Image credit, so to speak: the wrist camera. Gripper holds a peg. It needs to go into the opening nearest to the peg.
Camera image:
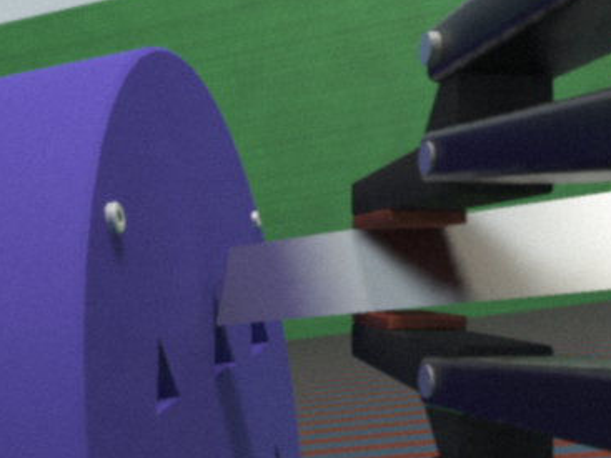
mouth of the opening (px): (221, 344)
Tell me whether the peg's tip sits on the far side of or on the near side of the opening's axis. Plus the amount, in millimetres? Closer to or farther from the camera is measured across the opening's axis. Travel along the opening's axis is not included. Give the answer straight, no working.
near side, 5.3 mm
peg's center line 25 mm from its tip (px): (342, 285)
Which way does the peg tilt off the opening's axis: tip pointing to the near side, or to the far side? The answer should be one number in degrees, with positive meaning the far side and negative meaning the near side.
16
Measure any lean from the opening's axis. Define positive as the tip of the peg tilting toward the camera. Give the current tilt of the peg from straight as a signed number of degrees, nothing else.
-16
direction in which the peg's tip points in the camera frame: [-0.87, 0.11, 0.47]
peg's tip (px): (231, 297)
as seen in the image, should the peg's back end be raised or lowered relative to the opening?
it should be raised.
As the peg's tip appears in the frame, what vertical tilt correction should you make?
Tip tilted down
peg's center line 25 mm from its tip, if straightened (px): (350, 281)
